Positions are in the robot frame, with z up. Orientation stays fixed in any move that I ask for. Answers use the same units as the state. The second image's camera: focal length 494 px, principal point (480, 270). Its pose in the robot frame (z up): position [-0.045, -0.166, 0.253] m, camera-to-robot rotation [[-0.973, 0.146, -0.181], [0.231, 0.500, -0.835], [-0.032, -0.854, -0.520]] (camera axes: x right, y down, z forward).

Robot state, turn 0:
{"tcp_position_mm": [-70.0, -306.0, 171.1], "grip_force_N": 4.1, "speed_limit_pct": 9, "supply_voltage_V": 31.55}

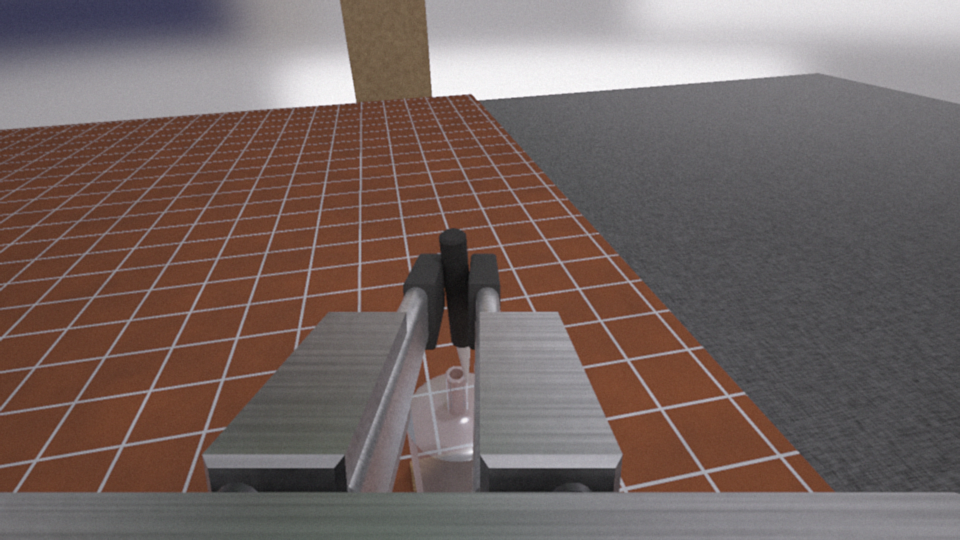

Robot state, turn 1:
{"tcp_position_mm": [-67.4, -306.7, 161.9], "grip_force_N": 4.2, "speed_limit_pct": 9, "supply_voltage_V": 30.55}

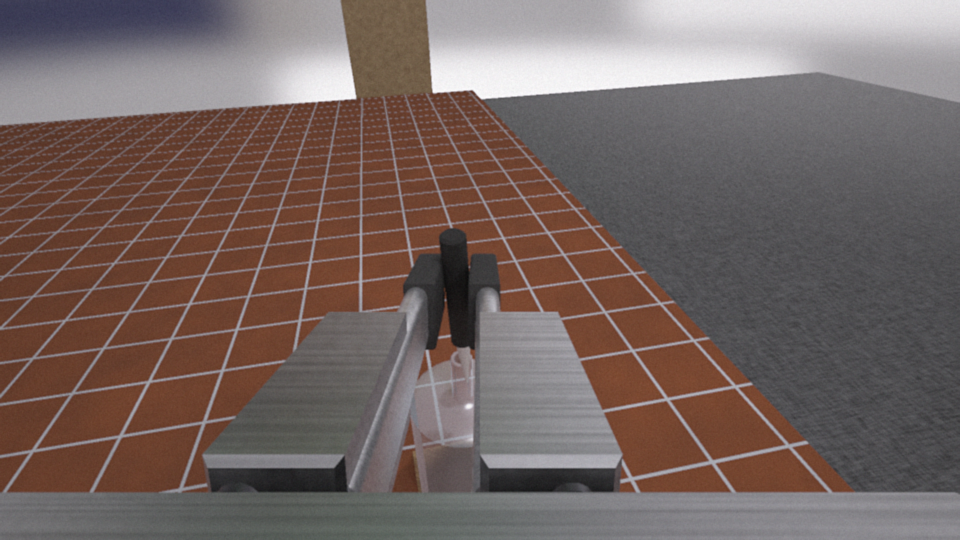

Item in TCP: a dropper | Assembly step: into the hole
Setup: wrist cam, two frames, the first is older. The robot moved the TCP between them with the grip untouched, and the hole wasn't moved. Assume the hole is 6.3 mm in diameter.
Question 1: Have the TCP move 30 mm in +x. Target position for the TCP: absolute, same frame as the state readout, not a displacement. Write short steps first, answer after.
Now at [-67.4, -306.7, 161.9]
Move by [30.0, 0.0, 0.0]
x: -67.4 + 30.0 = -37.4
y: -306.7 + 0.0 = -306.7
z: 161.9 + 0.0 = 161.9
So: [-37.4, -306.7, 161.9]
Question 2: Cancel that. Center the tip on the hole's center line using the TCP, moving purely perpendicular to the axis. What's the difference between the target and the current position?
[-1.0, -16.3, 2.3]
